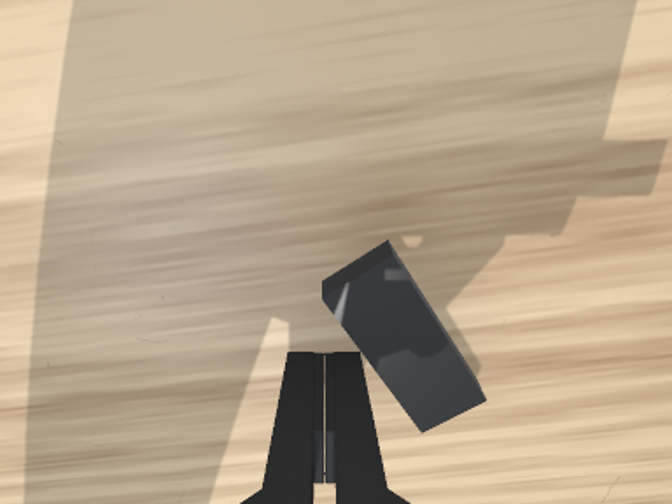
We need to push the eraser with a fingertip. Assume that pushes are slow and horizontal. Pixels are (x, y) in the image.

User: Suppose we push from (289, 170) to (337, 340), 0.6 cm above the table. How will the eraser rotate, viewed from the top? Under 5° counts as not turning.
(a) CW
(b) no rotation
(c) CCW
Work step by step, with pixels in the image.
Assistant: In the image, it goes mostly down.
The center of mass is at (405, 342).
The push's line passes left of the center of mass.
Pushing down, left of the center of mass, turns it counterclockwise.
Answer: c
